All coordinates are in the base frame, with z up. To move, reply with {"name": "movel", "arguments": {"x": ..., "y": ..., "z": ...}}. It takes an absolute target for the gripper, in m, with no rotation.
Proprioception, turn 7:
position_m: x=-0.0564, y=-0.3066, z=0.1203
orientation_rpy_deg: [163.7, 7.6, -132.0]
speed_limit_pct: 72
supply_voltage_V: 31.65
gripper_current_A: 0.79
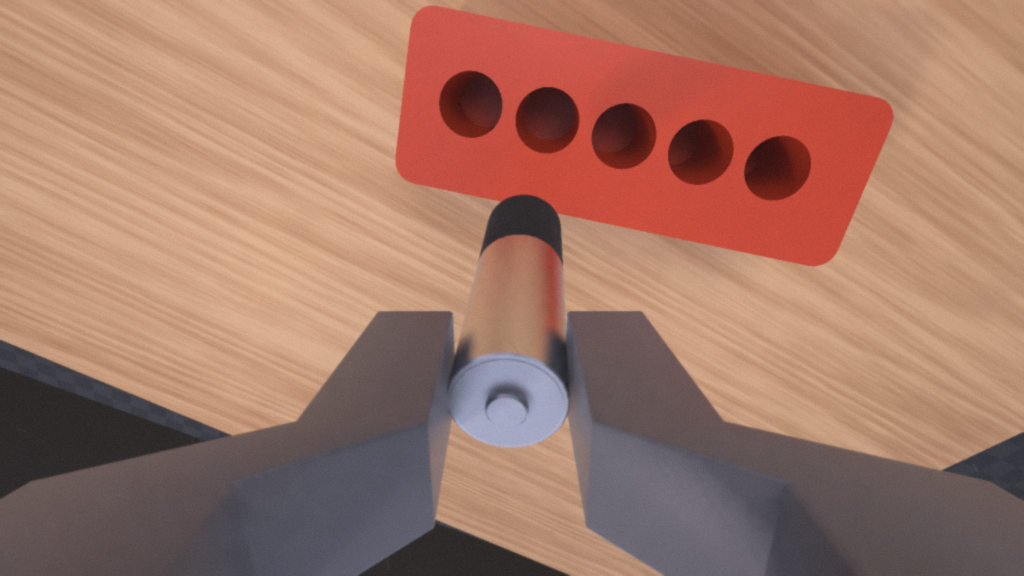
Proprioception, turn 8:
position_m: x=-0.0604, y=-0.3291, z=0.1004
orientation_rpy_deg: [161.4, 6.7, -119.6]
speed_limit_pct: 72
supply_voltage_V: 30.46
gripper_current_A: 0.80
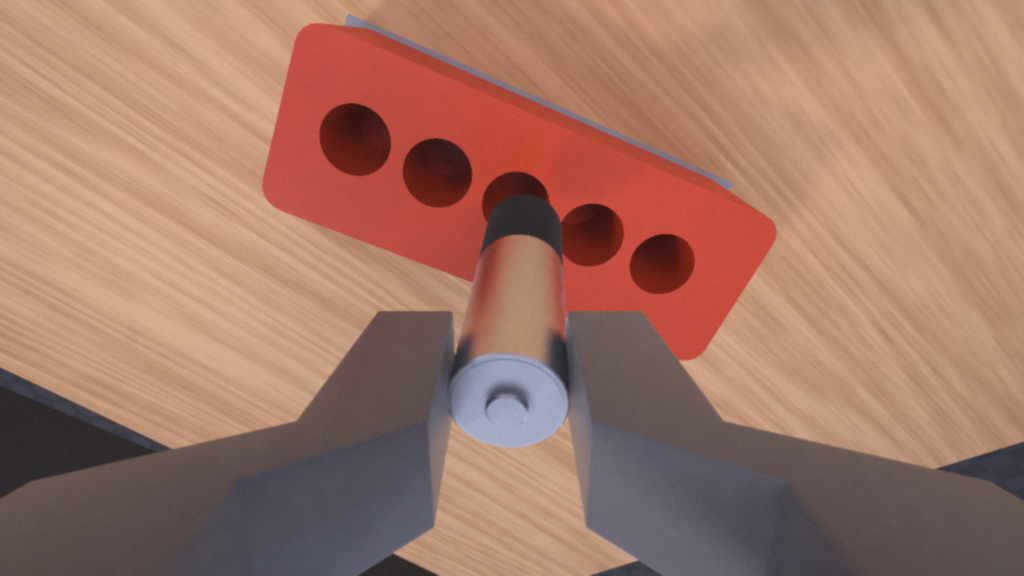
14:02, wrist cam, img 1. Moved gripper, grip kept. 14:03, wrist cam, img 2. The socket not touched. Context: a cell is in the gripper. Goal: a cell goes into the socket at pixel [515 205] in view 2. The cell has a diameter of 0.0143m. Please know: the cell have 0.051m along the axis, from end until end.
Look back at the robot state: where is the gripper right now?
x=-0.0604, y=-0.3291, z=0.1004
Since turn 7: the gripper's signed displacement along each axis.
x=-0.0040, y=-0.0225, z=-0.0199
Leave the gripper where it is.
{"name": "movel", "arguments": {"x": -0.0604, "y": -0.3291, "z": 0.1004}}
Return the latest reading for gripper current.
0.80 A
